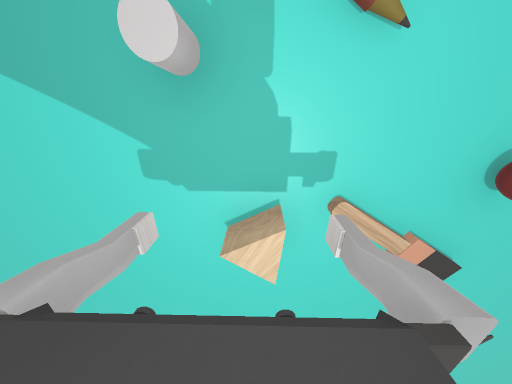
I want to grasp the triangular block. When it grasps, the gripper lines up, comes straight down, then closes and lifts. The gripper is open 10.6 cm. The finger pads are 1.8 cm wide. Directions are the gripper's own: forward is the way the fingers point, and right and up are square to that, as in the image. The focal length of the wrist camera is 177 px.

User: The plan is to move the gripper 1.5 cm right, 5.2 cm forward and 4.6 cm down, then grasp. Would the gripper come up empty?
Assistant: No

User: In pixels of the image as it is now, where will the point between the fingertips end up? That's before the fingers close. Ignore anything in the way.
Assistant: (262, 234)

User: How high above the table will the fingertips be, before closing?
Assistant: 1.2 cm
